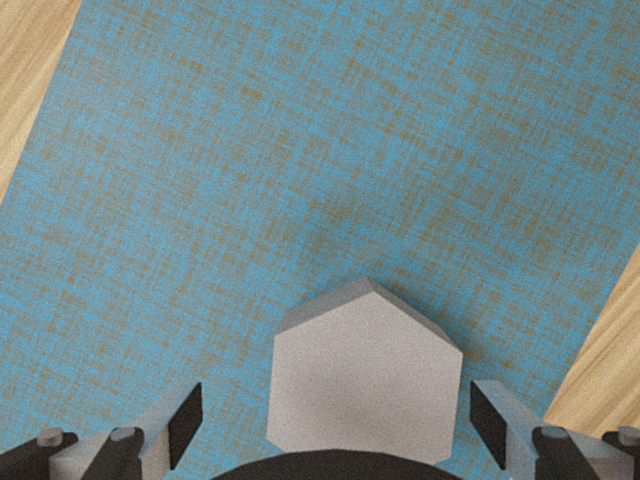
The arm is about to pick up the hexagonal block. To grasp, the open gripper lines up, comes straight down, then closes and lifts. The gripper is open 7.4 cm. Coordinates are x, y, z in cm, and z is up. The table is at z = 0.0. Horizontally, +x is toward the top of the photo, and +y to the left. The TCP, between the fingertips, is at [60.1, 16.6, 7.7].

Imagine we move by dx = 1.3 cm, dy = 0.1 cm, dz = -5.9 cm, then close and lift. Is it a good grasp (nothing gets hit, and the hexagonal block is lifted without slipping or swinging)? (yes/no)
no

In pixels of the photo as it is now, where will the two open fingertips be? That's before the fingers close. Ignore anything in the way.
[242, 305] and [422, 303]

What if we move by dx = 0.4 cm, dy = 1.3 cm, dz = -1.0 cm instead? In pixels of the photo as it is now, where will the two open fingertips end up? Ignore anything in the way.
[169, 373] and [415, 372]

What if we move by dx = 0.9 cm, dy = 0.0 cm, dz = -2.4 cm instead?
[223, 342] and [447, 340]

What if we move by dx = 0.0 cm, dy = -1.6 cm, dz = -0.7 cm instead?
[264, 391] and [517, 390]
